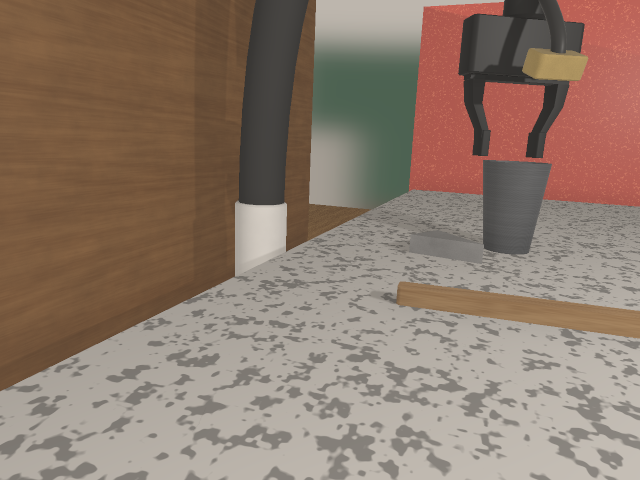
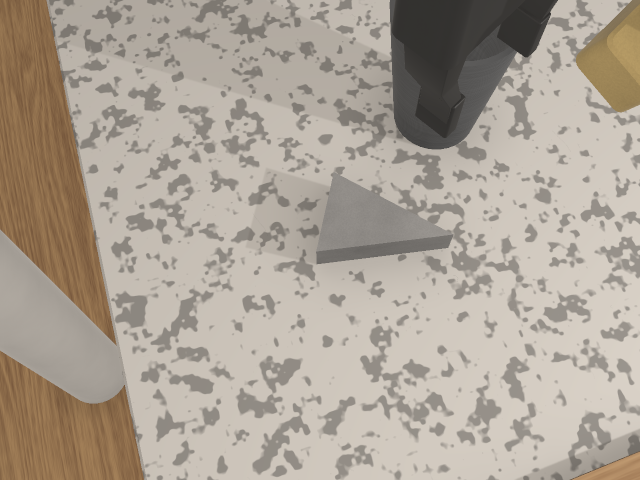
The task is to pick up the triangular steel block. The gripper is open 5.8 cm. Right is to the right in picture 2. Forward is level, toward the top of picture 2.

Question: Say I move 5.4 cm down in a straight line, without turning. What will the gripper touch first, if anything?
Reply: The cup
